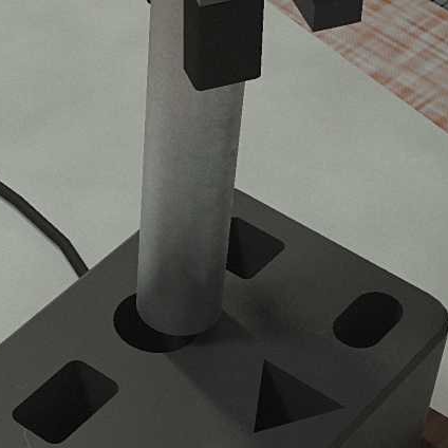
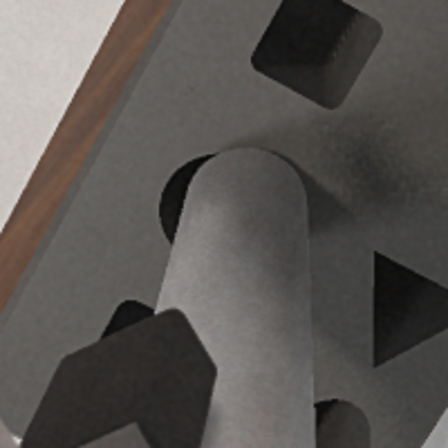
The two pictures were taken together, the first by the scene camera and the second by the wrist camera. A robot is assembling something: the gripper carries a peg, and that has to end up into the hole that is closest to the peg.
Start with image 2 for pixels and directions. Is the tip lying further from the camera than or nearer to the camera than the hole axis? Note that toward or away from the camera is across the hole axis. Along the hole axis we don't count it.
Nearer

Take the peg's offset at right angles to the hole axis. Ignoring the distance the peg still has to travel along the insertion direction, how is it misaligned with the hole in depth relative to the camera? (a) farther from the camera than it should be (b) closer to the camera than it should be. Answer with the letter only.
b

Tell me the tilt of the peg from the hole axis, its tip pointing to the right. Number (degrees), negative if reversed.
0

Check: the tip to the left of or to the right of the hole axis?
Right

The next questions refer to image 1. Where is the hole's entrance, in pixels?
(157,320)

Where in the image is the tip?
(178,307)

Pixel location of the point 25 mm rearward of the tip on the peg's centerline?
(184,231)

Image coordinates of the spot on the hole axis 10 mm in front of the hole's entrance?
(159,291)

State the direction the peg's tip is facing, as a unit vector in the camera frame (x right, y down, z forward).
[-0.04, 0.66, 0.75]

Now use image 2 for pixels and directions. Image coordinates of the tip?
(247,203)

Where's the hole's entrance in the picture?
(220,211)

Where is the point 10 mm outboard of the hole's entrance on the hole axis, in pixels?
(216,233)

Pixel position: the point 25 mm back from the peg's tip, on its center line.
(240,261)

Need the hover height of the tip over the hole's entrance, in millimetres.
2.9 mm

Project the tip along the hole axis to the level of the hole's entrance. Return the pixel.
(247,197)

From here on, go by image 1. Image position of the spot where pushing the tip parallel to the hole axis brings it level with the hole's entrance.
(178,315)
